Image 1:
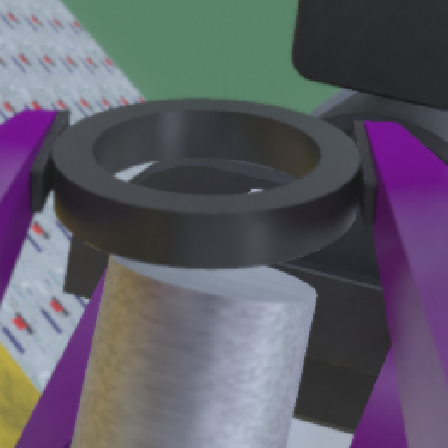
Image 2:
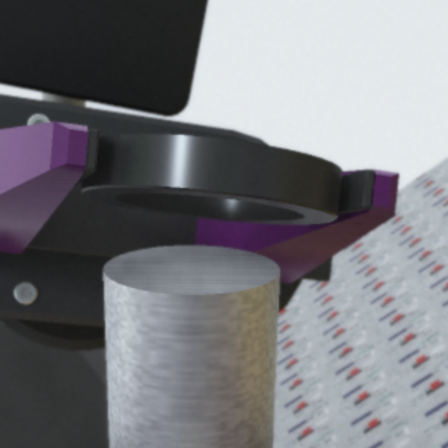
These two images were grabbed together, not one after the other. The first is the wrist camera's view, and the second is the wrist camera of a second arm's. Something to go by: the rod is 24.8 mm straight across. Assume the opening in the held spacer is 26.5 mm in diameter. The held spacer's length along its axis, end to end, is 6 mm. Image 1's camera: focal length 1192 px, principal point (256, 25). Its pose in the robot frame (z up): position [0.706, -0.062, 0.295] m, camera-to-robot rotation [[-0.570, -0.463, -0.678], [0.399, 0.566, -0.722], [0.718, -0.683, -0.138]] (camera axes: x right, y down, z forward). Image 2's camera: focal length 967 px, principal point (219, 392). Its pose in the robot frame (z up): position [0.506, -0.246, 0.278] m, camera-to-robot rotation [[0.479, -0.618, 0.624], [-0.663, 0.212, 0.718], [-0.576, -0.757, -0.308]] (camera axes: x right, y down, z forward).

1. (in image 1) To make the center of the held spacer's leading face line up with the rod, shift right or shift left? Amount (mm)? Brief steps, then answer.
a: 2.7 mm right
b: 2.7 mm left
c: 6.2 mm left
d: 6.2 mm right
Leading end at (205, 200), rod at (214, 272)
Gap along the axis ≈ 8.2 mm
Pushed straight on, it lands at (191, 269)
Its miss has a component of 22.5 px left
Scale that way ≈ 8.48 px/mm
Offset = 22.5 / 8.48 = 2.7 mm
Answer: a

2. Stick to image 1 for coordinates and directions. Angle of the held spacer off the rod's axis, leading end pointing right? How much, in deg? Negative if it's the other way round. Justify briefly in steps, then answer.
Leading end at (205, 200)
10 mm back along its center line: (208, 120)
If it were straight, that would be at (222, 116)
The difference has a component of 13.4 px left
At about 8.58 px/mm, that's 13.4 / 8.58 = 1.6 mm
Its back end leans asin(1.6 / 10) = 9° that way, so its leading end points right
Answer: +9

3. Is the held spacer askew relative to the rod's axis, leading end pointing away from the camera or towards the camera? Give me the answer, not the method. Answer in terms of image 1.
Away
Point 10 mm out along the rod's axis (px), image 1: (231, 188)
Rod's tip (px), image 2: (191, 268)
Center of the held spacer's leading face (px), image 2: (209, 207)
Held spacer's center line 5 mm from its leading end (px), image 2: (212, 171)
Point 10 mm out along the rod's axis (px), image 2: (192, 197)
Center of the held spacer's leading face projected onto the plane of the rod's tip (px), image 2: (208, 265)

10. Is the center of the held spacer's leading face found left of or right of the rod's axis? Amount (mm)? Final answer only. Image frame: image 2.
Right, 2.4 mm
